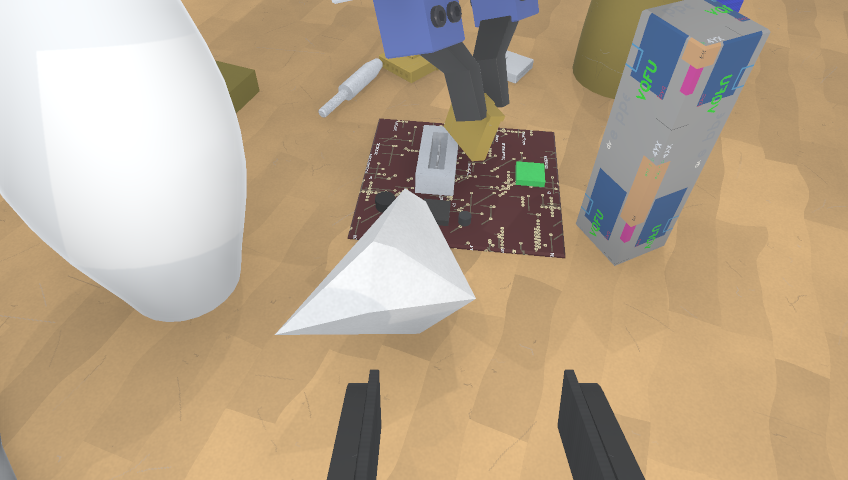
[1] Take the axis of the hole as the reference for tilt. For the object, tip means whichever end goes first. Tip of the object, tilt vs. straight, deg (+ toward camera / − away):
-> 6°
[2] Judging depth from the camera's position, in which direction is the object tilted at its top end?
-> Away from the camera's position
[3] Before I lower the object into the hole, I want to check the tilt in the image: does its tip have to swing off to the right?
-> Yes
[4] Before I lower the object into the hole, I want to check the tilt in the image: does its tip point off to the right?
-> No
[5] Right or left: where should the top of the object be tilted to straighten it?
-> left
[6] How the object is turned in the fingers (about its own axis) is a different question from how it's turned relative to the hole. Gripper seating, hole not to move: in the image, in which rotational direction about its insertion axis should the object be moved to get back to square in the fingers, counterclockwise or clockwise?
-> Counterclockwise
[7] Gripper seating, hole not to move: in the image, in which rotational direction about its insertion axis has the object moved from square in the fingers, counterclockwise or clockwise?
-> Clockwise
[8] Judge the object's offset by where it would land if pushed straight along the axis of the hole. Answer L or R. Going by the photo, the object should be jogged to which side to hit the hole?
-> L
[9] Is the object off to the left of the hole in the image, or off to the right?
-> It's off to the right.
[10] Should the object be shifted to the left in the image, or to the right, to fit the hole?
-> It should be shifted to the left.
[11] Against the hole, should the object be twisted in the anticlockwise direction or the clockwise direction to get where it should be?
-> clockwise
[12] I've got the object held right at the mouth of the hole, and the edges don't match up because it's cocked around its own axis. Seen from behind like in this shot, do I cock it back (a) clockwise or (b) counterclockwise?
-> a
